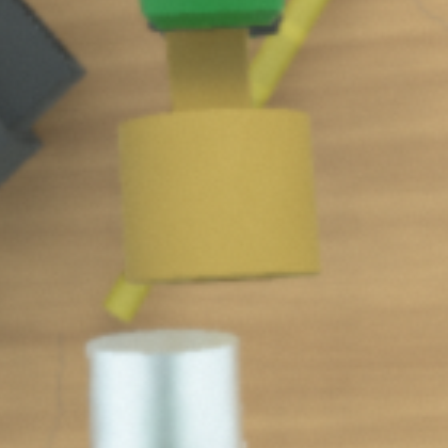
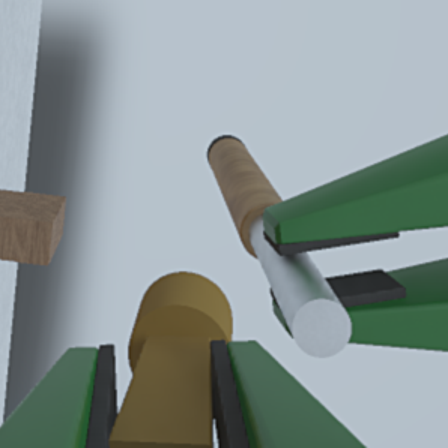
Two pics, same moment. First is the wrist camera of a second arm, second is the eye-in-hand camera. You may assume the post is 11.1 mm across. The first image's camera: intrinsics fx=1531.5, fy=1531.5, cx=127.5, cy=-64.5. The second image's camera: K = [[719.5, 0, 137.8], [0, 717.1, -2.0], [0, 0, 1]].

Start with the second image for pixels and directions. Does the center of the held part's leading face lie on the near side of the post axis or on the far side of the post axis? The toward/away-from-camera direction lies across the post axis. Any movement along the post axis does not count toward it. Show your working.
The second image: leading end at (185, 316), post at (321, 328)
The first image: leading end at (223, 280), post at (163, 341)
Let g be the gap along the axis, d the offset away from the second image's camera, and s the offset to the right in the second image
s ≈ -23.4 mm
In the second image it looks -12.4 mm out along the axis: 0.46 g + 0.87 d + 0.15 s = -12.4
In the first image it looks 5.1 mm out along the axis: 0.99 g - 0.03 d - 0.15 s = 5.1
Solving: g = 1.3 mm, d = -10.9 mm
Answer: near side
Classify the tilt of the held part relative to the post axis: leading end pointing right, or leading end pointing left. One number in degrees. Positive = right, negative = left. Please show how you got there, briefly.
Leading end at (185, 316)
30 mm back along its center line: (170, 413)
If it were straight, that would be at (198, 408)
The difference has a component of 28.1 px left
At about 6.91 px/mm, that's 28.1 / 6.91 = 4.1 mm
Its tail end leans asin(4.1 / 30) = 8° that way, so its leading end points right
Answer: 8
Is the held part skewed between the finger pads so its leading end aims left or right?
right
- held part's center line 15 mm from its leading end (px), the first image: (212, 112)
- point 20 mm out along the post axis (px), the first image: (152, 65)
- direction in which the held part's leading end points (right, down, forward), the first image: [0.05, 0.97, -0.24]
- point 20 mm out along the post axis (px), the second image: (353, 385)
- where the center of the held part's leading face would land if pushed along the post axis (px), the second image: (185, 314)
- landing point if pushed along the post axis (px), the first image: (223, 294)
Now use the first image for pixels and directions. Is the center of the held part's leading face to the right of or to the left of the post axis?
right
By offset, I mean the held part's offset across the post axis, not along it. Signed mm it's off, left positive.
-5.0 mm
